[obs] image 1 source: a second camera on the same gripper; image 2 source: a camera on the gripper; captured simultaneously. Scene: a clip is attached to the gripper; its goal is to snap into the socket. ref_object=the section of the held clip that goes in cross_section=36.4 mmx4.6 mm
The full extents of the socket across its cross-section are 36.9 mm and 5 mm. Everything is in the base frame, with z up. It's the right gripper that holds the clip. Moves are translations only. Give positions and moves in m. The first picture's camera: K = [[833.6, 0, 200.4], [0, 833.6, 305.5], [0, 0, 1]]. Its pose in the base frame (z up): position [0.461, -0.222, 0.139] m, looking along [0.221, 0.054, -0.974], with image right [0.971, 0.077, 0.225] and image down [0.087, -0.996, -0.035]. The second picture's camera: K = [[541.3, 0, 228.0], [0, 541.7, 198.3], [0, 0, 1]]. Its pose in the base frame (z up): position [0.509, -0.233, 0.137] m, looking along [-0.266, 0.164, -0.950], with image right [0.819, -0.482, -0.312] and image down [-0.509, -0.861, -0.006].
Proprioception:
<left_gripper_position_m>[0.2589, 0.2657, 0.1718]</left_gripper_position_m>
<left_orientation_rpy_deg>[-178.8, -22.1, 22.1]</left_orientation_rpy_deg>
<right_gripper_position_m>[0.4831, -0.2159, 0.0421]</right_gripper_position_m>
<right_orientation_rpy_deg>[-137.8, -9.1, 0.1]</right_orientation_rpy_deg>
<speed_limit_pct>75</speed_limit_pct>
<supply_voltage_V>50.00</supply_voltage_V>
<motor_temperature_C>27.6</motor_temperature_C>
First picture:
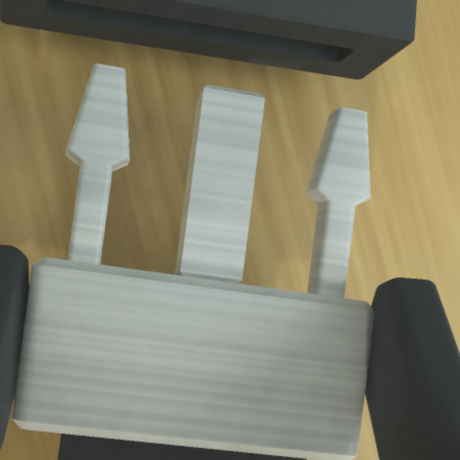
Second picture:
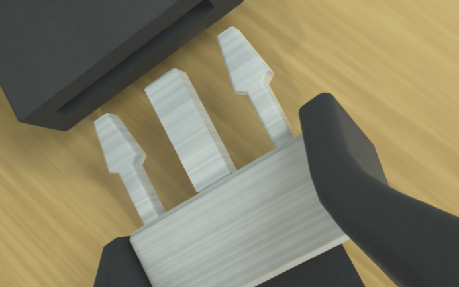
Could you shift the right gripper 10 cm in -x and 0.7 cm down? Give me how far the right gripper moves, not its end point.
[-0.1000, 0.0000, -0.0070]
